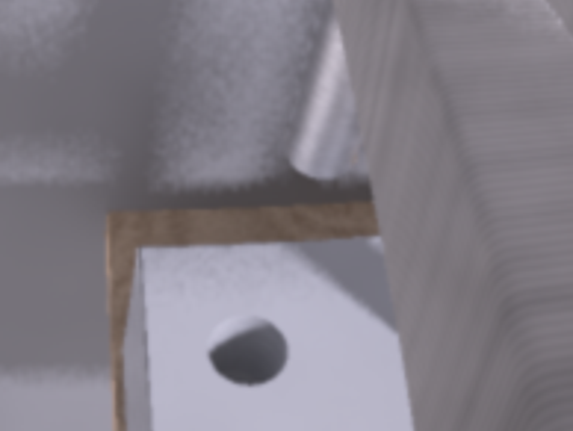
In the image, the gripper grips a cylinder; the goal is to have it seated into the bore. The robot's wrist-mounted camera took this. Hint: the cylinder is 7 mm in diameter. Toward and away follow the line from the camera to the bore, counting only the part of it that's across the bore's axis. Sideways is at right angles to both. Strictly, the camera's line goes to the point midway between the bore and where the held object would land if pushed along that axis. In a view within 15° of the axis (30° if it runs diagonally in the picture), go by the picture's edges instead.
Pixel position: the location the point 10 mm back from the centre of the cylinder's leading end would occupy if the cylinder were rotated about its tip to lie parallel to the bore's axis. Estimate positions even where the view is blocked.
[340, 86]
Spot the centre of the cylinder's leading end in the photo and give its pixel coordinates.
[319, 153]
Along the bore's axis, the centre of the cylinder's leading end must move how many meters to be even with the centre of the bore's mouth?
0.0151 m
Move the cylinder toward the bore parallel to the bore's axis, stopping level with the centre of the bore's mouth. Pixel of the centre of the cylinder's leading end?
[292, 237]
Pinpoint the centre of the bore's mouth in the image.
[248, 350]
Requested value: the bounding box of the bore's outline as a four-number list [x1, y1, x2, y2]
[207, 315, 288, 385]
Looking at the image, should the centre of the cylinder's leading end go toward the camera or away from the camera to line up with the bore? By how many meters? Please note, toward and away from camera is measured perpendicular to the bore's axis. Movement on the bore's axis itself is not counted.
toward, 0.0143 m
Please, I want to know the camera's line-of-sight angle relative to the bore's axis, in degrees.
28 deg
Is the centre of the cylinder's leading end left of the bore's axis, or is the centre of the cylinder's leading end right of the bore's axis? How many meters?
right, 0.0005 m
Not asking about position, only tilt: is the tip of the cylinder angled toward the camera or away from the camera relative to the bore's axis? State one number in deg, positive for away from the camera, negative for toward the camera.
0
